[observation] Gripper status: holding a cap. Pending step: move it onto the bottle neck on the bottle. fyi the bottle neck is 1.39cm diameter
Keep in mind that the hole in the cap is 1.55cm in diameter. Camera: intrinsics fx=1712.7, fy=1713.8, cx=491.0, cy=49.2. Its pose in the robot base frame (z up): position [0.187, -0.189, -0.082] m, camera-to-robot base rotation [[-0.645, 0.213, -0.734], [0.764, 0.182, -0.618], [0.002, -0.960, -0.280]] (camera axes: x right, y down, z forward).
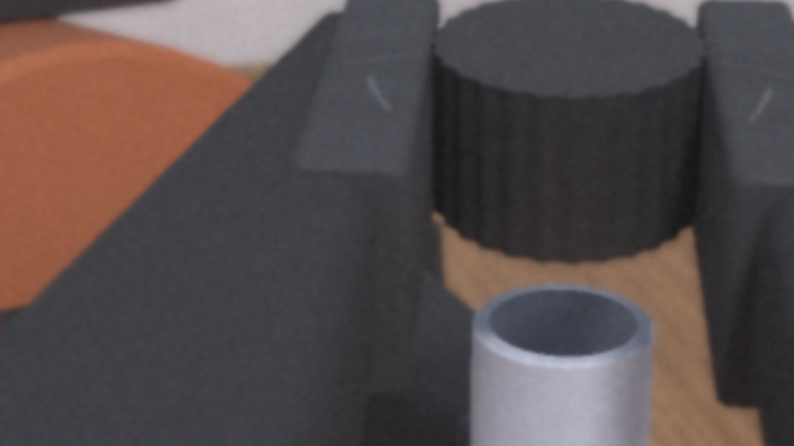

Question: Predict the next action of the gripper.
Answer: Tilt the cap's tail end 5.2 deg to the far side, pivoting on its leading end. Shift the cap 3.0 mm to the far side. Then guide it straight on.

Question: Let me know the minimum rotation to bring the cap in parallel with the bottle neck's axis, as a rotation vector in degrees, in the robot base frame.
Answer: [3, -4, 0]

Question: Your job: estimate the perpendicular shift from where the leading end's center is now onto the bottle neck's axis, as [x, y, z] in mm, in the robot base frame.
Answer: [-2.5, -1.7, 0.1]

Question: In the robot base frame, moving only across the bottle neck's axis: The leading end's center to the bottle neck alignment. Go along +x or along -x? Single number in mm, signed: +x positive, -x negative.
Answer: -2.5

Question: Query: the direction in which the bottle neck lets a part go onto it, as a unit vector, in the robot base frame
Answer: [-0.01, -0.02, -1.00]

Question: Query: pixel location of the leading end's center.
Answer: [565, 199]

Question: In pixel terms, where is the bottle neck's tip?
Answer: [563, 321]

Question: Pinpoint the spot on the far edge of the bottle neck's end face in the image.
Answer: [564, 282]

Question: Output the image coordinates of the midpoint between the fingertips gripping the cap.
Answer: [565, 92]

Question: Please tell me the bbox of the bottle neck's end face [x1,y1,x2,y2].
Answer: [472, 282, 654, 365]

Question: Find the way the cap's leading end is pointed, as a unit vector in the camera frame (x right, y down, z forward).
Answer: [-0.01, 0.92, 0.39]

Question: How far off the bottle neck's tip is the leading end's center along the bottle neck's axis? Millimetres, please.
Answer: 11.3 mm

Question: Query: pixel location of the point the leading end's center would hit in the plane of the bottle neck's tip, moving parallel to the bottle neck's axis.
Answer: [560, 339]

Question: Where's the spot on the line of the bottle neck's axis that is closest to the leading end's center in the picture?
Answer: [567, 183]
